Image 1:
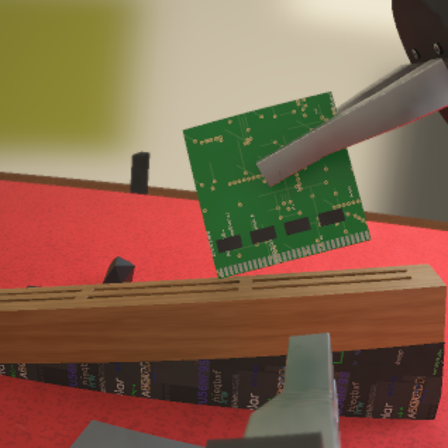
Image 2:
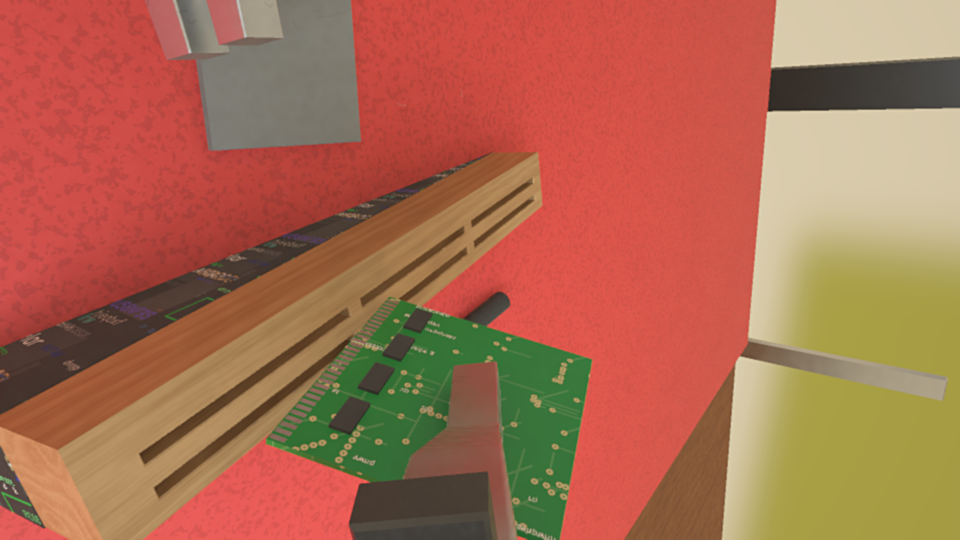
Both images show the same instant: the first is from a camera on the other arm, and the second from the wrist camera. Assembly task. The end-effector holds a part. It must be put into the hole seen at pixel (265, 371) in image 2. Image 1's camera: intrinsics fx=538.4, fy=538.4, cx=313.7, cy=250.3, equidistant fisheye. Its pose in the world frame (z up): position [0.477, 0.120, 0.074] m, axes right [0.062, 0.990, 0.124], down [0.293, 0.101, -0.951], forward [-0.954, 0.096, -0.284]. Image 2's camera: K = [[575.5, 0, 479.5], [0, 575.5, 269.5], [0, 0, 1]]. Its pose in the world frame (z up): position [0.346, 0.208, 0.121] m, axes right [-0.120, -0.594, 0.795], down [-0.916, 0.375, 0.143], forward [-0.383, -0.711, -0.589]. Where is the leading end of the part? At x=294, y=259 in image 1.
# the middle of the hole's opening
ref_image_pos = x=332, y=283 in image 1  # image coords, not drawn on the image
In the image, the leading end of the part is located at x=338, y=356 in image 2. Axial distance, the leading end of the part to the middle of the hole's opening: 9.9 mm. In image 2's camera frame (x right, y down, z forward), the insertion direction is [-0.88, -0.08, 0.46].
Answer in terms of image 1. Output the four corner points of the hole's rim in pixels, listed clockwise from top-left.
x=252, y=286, x=410, y=276, x=411, y=278, x=251, y=289
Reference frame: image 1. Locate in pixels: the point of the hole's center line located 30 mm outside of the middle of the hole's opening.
x=329, y=209
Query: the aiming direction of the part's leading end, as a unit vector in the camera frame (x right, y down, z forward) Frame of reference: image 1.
[0.25, 0.97, -0.01]
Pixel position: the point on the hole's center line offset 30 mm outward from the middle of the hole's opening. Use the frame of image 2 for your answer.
x=363, y=393
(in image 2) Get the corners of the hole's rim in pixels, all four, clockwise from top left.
x=140, y=453, x=348, y=307, x=350, y=316, x=145, y=465
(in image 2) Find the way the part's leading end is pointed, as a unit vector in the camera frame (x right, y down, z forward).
[-0.95, -0.28, 0.16]
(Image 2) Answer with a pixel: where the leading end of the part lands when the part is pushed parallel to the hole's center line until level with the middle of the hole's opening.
x=309, y=351
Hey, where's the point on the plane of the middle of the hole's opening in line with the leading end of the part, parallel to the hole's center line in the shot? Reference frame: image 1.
x=296, y=283
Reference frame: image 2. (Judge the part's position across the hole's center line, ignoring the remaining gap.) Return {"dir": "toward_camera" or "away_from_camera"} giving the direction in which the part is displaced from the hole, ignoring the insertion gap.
{"dir": "away_from_camera"}
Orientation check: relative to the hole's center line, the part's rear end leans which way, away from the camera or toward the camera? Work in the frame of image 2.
Away
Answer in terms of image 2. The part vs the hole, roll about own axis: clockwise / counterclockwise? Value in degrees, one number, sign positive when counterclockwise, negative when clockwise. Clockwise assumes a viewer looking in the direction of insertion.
0
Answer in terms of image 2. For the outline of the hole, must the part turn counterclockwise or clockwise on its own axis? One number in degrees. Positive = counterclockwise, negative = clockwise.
0
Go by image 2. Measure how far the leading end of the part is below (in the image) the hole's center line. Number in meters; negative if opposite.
-0.0071
